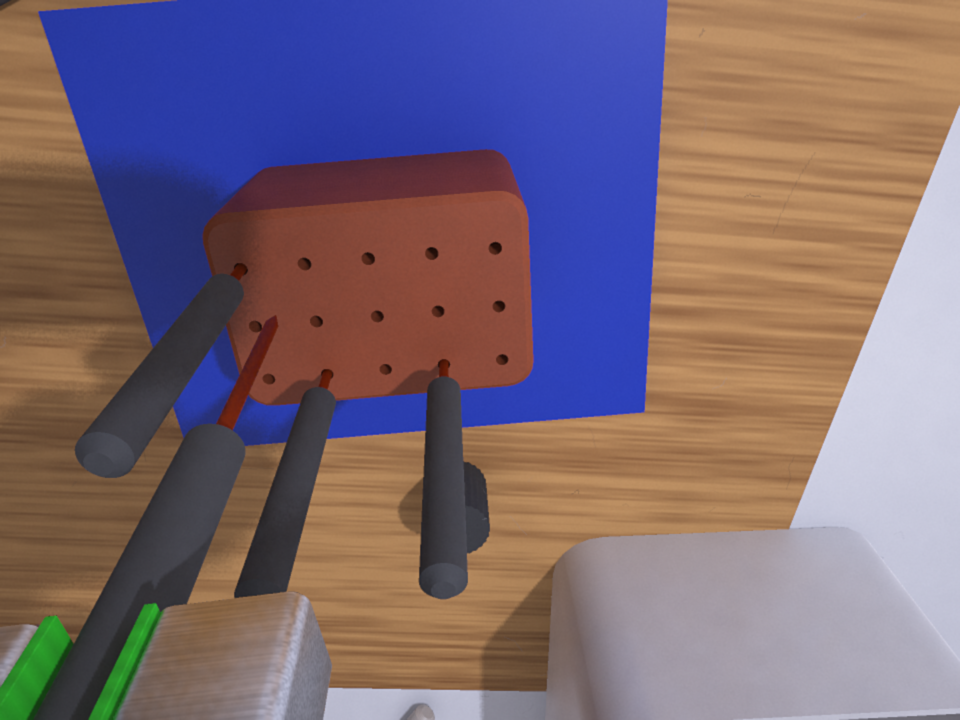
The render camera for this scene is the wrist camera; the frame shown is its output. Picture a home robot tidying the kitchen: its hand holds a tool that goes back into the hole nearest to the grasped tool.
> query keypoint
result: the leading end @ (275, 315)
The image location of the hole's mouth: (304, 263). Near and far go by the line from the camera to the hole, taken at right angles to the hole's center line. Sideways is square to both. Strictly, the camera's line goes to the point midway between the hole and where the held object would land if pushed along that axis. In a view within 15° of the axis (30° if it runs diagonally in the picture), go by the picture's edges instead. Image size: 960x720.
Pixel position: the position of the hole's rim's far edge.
(301, 269)
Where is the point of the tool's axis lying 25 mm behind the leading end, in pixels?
(237, 398)
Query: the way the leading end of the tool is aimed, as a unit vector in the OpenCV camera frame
[-0.05, -0.51, 0.86]
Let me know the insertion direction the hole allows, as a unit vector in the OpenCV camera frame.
[-0.05, -0.48, 0.88]
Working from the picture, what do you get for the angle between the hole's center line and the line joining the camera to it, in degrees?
23
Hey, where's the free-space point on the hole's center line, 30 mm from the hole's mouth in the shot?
(274, 323)
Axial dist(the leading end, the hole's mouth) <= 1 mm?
No
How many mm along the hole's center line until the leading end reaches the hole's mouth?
36.2 mm
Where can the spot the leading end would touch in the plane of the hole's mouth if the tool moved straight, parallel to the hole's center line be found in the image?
(312, 245)
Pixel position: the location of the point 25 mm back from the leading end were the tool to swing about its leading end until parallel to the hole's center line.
(235, 392)
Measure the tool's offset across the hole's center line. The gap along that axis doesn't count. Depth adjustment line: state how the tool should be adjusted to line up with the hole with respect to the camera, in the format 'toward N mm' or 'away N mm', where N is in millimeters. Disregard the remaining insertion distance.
away 4.7 mm
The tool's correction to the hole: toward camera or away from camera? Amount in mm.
Away from camera, 4.7 mm.
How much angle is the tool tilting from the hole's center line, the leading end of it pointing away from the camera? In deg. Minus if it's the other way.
-2
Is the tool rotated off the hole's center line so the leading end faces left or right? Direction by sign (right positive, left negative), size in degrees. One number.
-1
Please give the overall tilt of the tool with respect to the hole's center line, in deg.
2
